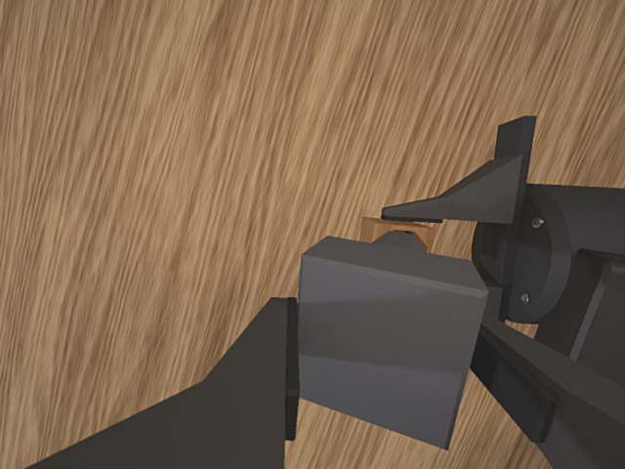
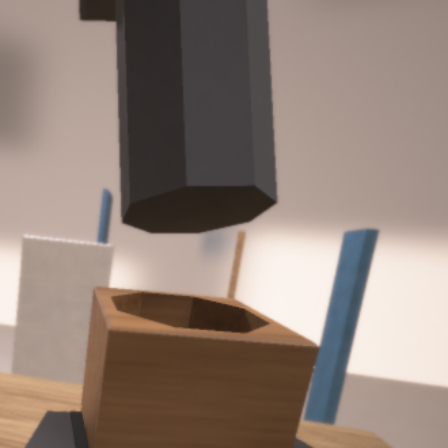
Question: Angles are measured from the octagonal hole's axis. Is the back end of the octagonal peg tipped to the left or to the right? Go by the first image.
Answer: left
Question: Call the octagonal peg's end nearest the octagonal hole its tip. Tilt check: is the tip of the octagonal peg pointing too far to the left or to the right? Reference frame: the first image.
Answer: right
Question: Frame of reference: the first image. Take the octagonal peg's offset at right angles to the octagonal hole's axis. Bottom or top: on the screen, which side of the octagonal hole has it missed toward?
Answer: top
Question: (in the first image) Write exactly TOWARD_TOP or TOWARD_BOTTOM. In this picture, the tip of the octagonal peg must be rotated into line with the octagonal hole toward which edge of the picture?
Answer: TOWARD_BOTTOM
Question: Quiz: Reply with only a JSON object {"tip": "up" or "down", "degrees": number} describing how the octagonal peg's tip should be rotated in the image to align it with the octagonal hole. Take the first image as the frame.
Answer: {"tip": "down", "degrees": 3.8}
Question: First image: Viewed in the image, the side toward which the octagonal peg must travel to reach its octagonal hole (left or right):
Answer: Right
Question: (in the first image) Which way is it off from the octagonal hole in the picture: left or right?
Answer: Left
